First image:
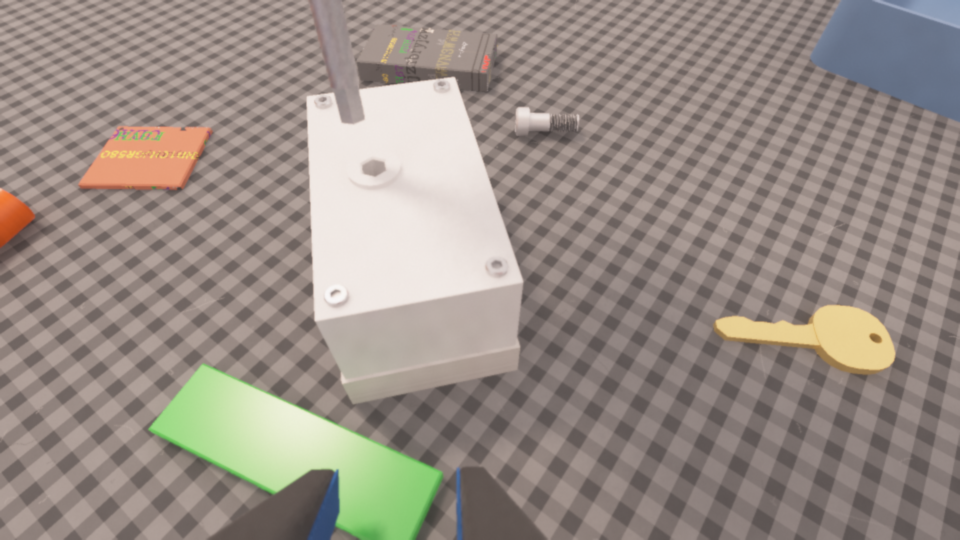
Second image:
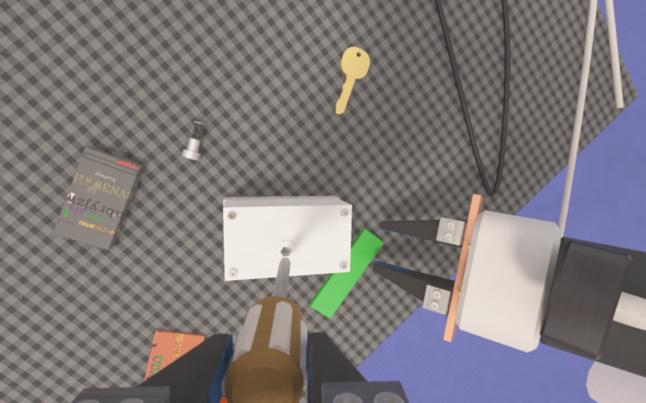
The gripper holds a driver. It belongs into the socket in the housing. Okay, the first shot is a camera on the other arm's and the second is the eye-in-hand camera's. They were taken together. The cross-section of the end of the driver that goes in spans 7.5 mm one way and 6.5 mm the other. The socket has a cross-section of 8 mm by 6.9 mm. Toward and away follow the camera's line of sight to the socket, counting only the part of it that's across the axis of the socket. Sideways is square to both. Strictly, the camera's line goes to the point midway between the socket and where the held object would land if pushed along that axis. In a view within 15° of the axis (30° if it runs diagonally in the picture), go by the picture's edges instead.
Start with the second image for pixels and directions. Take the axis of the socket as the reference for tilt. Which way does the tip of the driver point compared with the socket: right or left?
Right
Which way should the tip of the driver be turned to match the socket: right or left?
Left
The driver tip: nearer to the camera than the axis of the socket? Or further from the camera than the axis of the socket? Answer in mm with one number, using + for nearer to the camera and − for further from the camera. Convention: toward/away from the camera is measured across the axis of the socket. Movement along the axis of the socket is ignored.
-1.3
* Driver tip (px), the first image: (353, 119)
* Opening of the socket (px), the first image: (373, 166)
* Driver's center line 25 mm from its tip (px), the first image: (330, 21)
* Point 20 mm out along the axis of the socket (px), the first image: (360, 108)
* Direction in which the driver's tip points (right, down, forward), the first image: [0.05, 0.73, 0.68]
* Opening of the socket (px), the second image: (286, 251)
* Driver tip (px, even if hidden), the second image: (285, 261)
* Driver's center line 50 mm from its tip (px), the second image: (280, 292)
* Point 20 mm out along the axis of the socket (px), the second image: (290, 260)
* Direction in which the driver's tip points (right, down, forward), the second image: [-0.06, -0.15, 0.99]
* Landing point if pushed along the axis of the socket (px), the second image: (282, 255)
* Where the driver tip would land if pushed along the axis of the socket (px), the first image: (363, 161)
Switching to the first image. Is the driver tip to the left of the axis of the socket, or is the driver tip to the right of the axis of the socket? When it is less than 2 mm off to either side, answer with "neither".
Left
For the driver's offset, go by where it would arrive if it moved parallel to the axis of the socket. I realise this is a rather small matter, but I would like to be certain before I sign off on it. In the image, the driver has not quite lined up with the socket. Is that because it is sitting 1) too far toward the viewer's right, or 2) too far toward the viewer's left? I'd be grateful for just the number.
2
